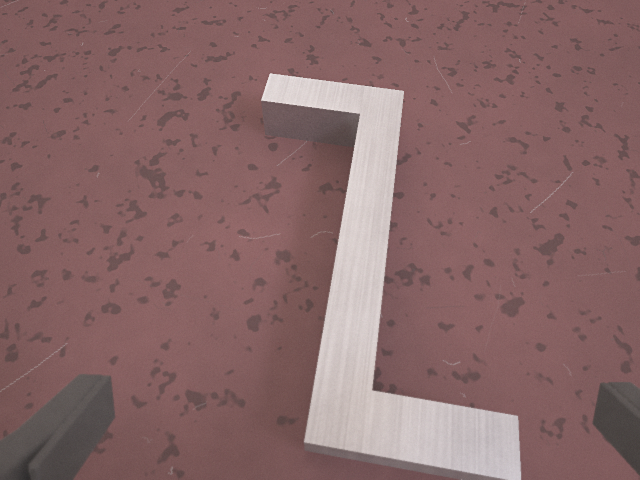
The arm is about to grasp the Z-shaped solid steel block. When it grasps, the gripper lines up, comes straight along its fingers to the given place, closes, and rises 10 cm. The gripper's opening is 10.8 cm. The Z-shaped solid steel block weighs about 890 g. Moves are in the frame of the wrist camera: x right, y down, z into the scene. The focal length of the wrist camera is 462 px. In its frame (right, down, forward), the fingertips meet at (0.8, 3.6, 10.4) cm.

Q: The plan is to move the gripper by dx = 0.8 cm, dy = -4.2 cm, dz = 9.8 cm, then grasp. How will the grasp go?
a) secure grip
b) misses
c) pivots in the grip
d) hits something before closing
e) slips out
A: a

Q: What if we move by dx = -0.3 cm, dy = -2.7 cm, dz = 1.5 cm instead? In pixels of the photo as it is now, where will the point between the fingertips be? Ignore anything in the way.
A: (339, 273)

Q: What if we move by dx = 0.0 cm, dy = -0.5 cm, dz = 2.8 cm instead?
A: (348, 348)
